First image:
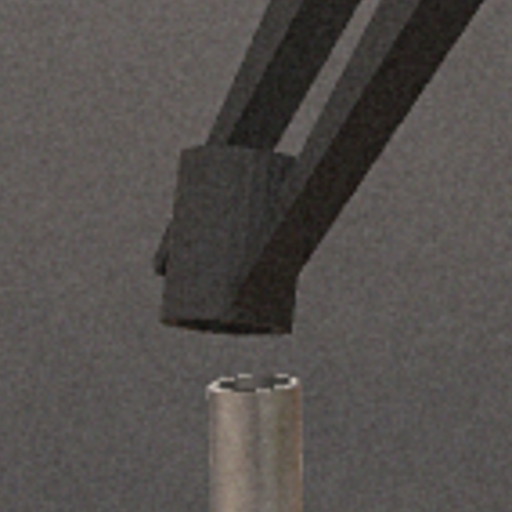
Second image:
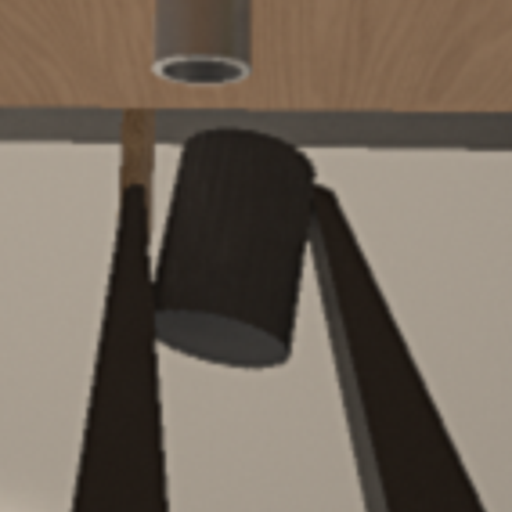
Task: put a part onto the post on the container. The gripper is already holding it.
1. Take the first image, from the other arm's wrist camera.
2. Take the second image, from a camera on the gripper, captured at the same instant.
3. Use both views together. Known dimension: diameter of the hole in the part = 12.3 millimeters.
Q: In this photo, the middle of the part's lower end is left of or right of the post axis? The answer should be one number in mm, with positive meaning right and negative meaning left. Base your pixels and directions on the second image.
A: 5.5
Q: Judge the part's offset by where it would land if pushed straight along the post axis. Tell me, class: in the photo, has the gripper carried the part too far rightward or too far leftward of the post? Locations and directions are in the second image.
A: It has carried it too far rightward.
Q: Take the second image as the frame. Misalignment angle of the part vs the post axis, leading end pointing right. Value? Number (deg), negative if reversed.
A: 9
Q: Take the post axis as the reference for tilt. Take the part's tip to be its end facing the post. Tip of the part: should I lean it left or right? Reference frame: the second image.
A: Left.
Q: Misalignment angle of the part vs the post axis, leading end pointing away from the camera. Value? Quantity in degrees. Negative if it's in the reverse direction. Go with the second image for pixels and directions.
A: 15
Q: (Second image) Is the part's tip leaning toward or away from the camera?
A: It's leaning away from the camera.
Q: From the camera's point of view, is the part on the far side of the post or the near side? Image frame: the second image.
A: The far side
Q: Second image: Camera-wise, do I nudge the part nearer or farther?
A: nearer
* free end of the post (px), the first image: (254, 382)
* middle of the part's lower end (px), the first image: (226, 326)
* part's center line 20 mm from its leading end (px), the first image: (243, 176)
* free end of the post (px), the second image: (202, 71)
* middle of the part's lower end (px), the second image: (248, 162)
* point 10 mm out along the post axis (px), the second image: (200, 155)
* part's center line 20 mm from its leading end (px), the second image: (219, 321)
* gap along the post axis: 9.1 mm
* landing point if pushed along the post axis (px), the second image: (248, 90)
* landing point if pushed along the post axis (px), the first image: (228, 396)
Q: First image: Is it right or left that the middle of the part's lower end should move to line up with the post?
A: right
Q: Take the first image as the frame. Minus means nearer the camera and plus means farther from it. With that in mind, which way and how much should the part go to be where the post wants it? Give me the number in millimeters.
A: +8.7 mm
